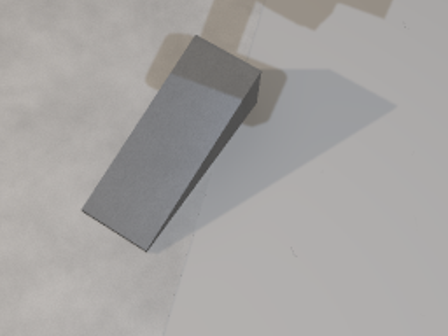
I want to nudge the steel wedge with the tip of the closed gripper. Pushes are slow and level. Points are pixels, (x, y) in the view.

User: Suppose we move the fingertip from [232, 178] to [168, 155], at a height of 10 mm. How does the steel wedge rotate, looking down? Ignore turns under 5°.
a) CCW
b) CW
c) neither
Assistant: b
